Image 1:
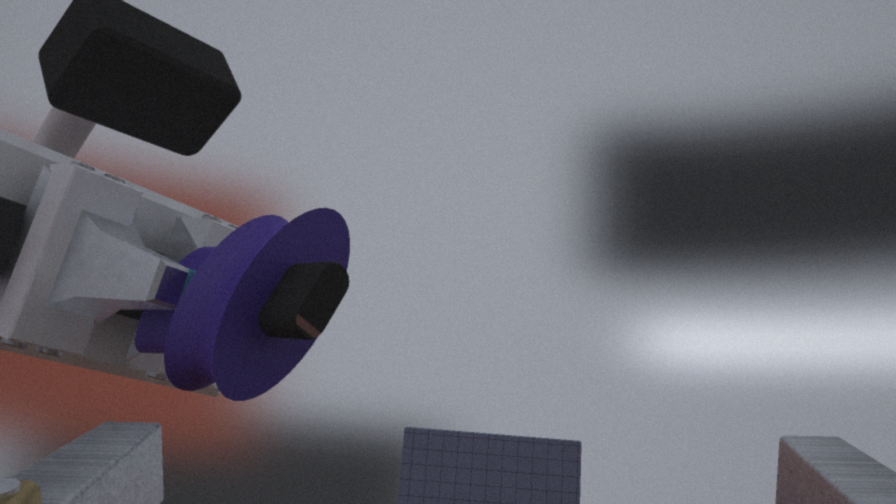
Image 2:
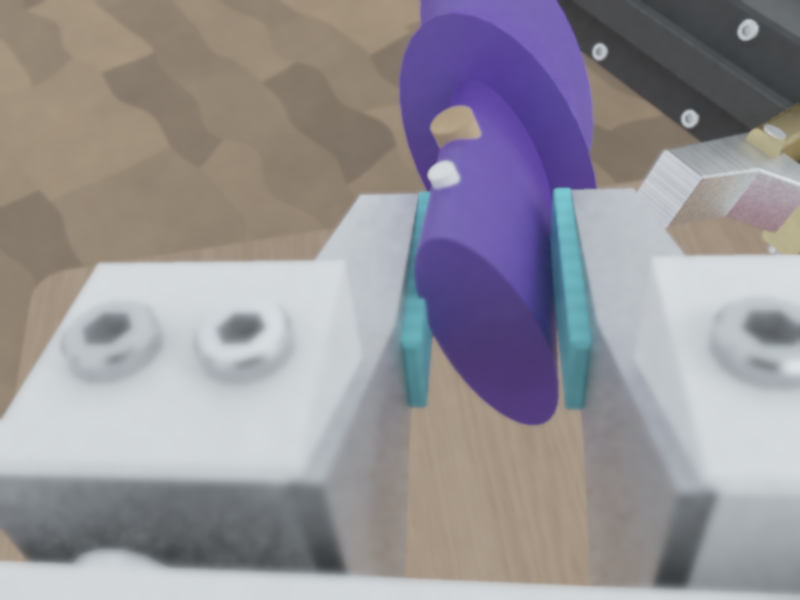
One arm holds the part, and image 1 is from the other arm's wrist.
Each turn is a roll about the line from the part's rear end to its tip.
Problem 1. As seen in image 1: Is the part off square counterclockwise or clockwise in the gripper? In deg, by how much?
Clockwise, 19 deg

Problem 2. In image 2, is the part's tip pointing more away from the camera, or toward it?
Away

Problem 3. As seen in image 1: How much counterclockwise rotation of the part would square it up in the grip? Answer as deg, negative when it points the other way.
19

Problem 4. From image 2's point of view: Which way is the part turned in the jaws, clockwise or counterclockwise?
Counterclockwise
